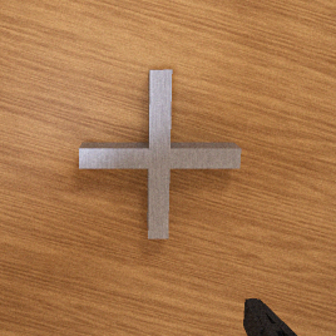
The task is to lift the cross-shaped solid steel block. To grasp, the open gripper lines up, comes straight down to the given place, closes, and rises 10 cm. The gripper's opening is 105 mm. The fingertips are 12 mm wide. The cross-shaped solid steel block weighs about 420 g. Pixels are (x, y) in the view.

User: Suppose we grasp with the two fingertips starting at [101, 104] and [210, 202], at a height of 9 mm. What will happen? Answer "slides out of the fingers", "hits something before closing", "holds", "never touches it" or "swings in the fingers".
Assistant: holds
